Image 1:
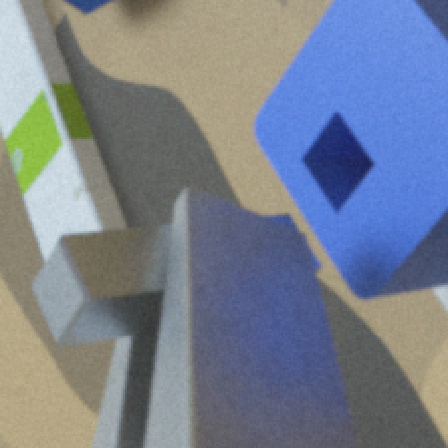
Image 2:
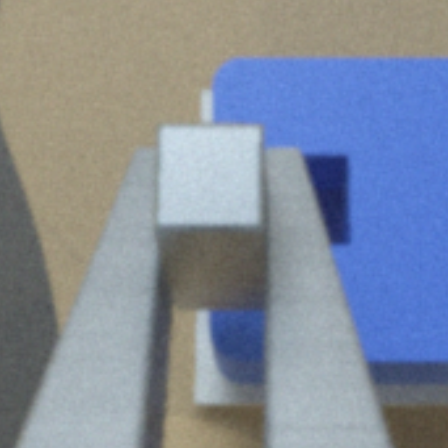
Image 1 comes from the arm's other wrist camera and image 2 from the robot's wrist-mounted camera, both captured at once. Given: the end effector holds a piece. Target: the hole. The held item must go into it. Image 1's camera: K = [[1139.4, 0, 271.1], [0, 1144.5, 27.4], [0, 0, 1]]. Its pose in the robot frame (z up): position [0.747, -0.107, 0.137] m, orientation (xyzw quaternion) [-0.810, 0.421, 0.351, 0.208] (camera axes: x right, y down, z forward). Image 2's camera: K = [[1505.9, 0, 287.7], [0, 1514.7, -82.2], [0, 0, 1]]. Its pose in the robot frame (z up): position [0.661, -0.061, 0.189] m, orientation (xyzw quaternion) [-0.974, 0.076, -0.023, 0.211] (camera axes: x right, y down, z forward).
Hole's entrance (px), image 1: (336, 162)
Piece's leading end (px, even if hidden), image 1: (292, 261)
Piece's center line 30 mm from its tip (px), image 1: (105, 285)
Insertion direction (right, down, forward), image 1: [0.74, 0.04, 0.67]
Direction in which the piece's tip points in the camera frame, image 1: [0.74, 0.04, 0.67]
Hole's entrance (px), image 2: (303, 198)
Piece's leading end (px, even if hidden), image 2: (221, 267)
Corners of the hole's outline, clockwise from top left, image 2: (258, 153), (348, 153), (350, 245), (257, 245)
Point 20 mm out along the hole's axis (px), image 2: (308, 149)
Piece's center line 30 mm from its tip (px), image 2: (212, 195)
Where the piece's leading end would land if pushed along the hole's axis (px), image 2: (224, 284)
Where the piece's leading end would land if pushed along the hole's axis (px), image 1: (338, 255)
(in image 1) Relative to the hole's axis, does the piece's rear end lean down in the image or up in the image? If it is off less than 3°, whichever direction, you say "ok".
ok
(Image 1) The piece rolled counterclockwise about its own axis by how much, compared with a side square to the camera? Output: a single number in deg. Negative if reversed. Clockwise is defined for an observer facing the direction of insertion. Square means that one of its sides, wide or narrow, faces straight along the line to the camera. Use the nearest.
+33.7
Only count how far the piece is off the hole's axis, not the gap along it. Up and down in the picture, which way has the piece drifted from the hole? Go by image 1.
Down
